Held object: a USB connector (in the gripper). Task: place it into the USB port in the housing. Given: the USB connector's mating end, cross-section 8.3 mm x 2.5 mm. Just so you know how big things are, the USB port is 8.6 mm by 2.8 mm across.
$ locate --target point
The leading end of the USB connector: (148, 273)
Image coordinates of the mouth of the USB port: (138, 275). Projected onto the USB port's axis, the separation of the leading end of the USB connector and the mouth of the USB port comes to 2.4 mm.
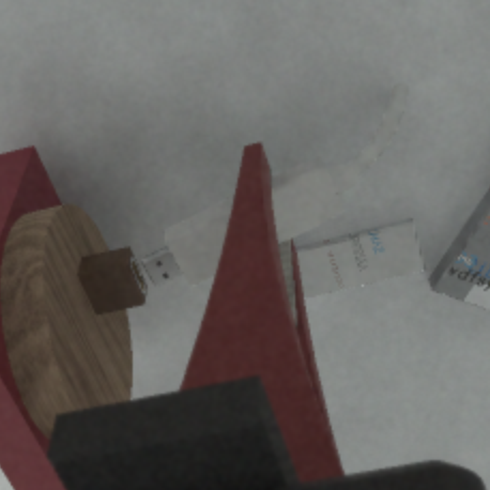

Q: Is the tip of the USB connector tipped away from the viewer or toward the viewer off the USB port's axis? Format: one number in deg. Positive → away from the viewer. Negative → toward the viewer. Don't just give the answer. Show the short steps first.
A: If it were straight, the USB connector would be seen about 74° from end-on
It's seen about 83° from end-on
Its back end leans 83 - 74 = 9° away from the viewer, so its tip points toward the viewer
Answer: -9
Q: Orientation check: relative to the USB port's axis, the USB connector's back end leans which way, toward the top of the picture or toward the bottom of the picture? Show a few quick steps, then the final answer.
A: Tip at (148, 273)
30 mm back along its center line: (269, 213)
If it were straight, that would be at (278, 244)
The difference has a component of 32.1 px toward the top of the picture
At about 4.59 px/mm, that's 32.1 / 4.59 = 7.0 mm
Its back end leans asin(7.0 / 30) = 13° that way, so its tip points toward the bottom of the picture
Answer: up
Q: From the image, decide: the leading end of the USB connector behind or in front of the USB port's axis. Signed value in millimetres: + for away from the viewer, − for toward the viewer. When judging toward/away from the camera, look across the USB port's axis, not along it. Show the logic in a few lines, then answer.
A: Tip at (148, 273), USB port at (138, 275)
Gap along the axis ≈ 2.4 mm
Pushed straight in, it lands at (137, 275)
Its miss has a component of 0.1 px toward the viewer
Scale that way ≈ 1.27 px/mm
Offset = 0.1 / 1.27 = 0.1 mm
Answer: -0.1
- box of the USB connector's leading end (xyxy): [140, 258, 156, 287]
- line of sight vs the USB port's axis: 74 degrees
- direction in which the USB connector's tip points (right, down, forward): [-0.90, 0.44, 0.00]
